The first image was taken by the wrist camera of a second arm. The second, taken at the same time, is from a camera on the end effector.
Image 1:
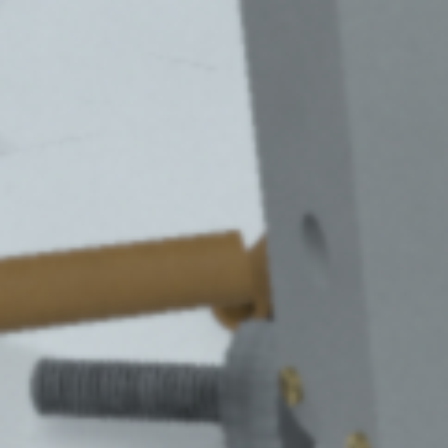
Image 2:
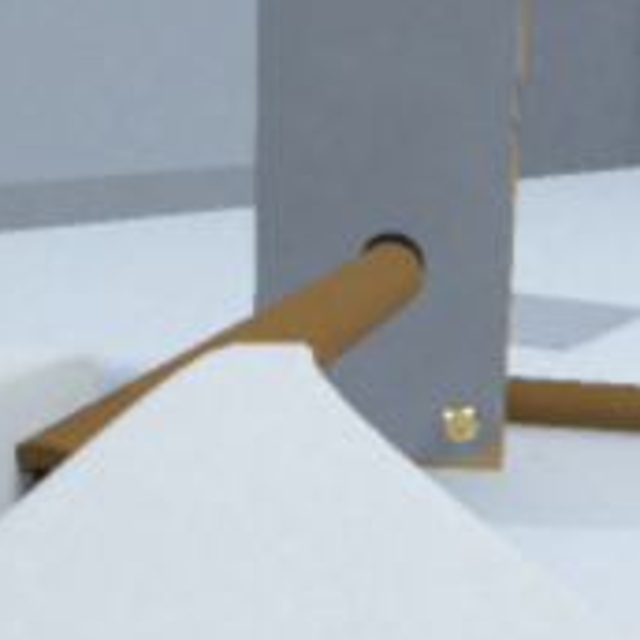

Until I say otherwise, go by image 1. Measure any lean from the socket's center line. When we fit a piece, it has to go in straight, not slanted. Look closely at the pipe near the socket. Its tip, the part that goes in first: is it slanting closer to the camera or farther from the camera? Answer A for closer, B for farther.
A

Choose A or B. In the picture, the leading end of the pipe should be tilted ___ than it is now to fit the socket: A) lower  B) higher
B

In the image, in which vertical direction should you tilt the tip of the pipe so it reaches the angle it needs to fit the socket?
Up
